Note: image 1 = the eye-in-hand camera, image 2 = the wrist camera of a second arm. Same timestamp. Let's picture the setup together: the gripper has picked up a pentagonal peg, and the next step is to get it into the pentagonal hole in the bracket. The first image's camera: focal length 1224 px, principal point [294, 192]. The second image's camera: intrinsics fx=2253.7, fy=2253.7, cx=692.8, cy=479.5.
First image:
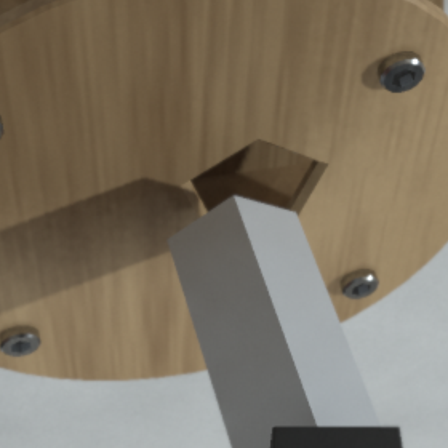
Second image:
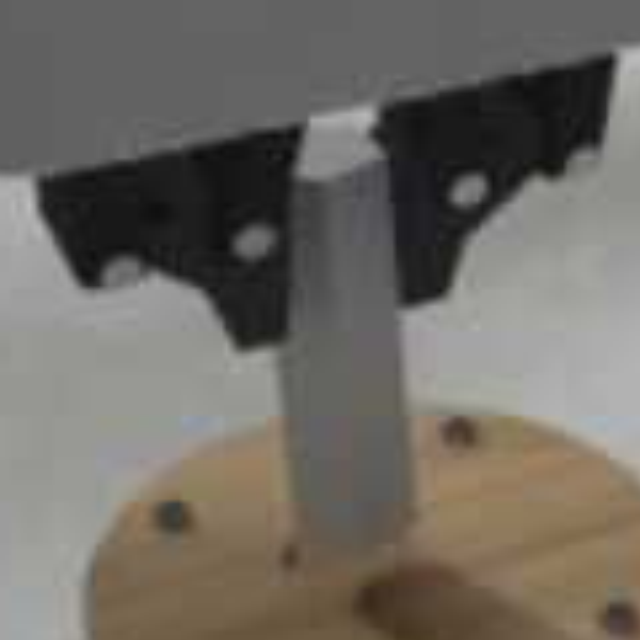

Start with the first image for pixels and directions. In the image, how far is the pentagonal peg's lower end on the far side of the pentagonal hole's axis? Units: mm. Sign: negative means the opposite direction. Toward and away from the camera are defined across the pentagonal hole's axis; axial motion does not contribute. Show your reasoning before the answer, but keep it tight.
The first image: tip at [231, 238], pentagonal hole at [254, 190]
The second image: tip at [355, 521], pentagonal hole at [348, 544]
Let g be the gap along the axis, d the offset away from the first image's camera, and s the offset to the right in the first image
s ≈ -4.2 mm
In the first image it looks 4.8 mm out along the axis: 0.8 g + 0.6 d + 0.01 s = 4.8
In the second image it looks 1.2 mm across the axis (right is positive): 0.84 d - 0.54 s = 1.2
Solving: g = 7.0 mm, d = -1.3 mm
Final answer: -1.3
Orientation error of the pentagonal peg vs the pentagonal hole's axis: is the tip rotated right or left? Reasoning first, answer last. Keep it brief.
Tip at [231, 238]
20 mm back along its center line: [281, 381]
If it were straight, that would be at [270, 385]
The difference has a component of 12.2 px right
At about 9.23 px/mm, that's 12.2 / 9.23 = 1.3 mm
Its back end leans asin(1.3 / 20) = 4° that way, so its tip points left
Final answer: left
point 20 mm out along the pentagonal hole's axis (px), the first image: [293, 326]
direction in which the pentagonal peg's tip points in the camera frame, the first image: [-0.30, -0.75, 0.59]
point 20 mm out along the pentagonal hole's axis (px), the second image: [340, 420]
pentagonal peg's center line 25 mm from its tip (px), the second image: [338, 353]
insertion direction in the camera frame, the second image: [-0.04, 0.81, 0.59]
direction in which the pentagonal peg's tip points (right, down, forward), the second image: [0.00, 0.84, 0.55]
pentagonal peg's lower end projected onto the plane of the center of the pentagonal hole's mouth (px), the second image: [358, 563]
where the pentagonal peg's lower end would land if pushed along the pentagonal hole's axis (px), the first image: [219, 193]
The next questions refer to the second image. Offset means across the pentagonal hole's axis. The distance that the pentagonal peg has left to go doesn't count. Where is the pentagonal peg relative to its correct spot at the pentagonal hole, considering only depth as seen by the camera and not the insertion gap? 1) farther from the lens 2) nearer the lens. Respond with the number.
2
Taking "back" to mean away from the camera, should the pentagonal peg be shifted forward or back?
back
